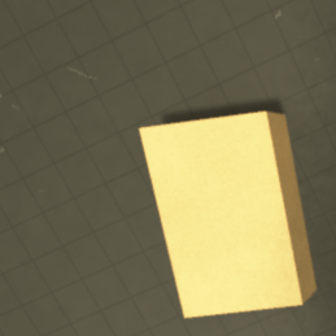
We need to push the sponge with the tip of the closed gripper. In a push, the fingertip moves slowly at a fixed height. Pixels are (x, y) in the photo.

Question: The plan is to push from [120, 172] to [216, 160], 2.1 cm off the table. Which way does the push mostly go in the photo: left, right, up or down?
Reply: right

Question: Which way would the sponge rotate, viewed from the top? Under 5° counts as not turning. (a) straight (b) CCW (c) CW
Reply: c
